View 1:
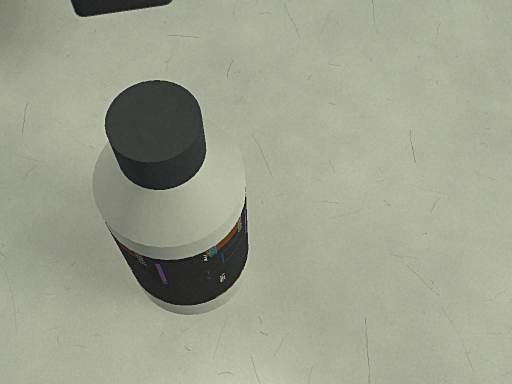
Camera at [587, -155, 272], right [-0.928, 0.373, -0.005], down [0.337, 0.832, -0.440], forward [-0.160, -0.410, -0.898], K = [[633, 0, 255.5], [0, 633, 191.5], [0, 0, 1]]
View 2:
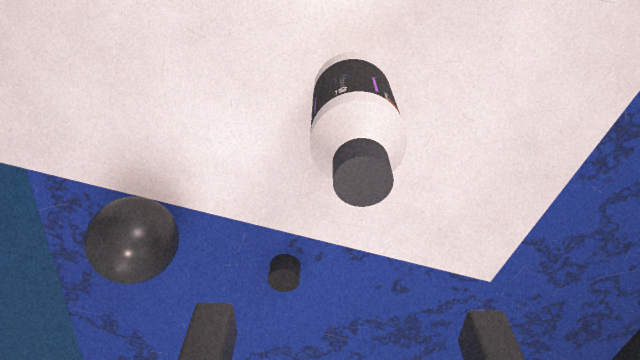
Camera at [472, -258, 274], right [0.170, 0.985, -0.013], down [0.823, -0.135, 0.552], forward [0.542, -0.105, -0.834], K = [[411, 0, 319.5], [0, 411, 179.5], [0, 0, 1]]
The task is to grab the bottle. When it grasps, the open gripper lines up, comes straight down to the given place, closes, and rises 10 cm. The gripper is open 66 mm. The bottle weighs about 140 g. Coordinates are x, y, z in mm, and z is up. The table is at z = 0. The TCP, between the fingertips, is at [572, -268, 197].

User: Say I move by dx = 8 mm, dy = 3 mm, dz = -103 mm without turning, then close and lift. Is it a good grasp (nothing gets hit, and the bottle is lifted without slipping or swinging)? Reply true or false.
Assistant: true
